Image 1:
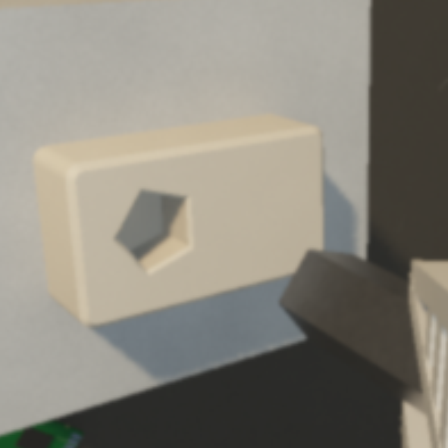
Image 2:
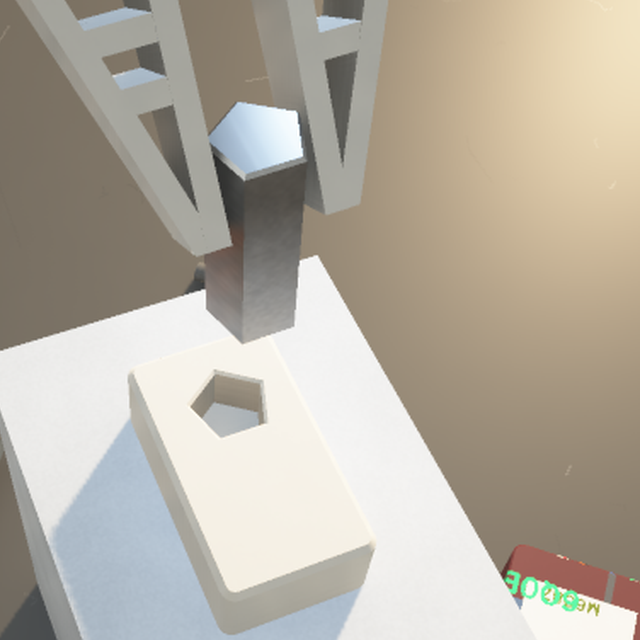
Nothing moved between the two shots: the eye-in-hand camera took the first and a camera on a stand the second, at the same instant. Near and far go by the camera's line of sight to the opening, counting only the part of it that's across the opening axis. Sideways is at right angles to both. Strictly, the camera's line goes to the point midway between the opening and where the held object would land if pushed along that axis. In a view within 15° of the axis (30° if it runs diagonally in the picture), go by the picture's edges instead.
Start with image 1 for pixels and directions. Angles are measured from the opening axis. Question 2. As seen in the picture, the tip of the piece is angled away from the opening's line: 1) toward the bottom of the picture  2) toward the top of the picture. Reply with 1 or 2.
2

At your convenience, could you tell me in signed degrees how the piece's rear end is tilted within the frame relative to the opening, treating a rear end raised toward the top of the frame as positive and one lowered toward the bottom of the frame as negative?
-2°

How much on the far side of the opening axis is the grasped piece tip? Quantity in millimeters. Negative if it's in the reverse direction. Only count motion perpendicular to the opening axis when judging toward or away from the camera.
6

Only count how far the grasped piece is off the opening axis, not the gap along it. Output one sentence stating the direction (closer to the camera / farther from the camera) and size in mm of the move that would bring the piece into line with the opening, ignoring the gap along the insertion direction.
Move it 6 mm closer to the camera.

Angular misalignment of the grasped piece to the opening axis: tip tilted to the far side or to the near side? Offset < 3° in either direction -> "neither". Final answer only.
neither
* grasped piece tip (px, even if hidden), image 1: (318, 289)
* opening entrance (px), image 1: (157, 230)
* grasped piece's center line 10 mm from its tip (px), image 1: (362, 314)
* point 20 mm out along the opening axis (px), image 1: (217, 263)
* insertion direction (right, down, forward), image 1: [-0.58, -0.27, 0.77]
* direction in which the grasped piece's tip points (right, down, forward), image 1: [-0.58, -0.31, 0.76]
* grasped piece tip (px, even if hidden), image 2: (253, 308)
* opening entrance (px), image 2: (230, 403)
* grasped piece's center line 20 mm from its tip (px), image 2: (255, 222)
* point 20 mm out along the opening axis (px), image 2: (234, 338)
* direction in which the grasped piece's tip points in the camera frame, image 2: [0.01, 0.53, 0.85]
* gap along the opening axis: 37 mm
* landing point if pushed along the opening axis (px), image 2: (242, 433)
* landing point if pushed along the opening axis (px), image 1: (193, 224)
